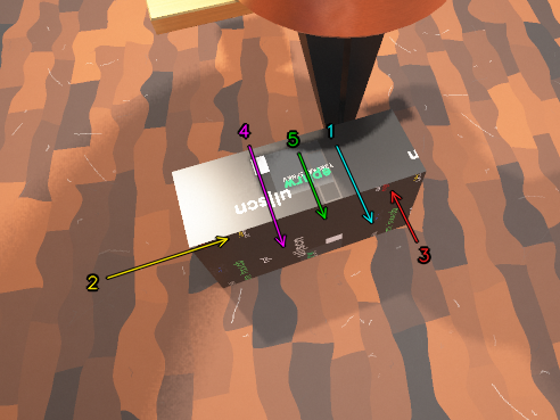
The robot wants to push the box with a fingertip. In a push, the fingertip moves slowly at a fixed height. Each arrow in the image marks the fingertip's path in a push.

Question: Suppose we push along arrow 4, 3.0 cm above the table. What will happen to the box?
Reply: It slides, and turns counterclockwise by about 40° (seen from above).

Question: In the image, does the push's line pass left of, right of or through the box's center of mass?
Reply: Left of it

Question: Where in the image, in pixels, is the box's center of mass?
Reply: (304, 202)

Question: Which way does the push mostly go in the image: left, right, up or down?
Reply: down
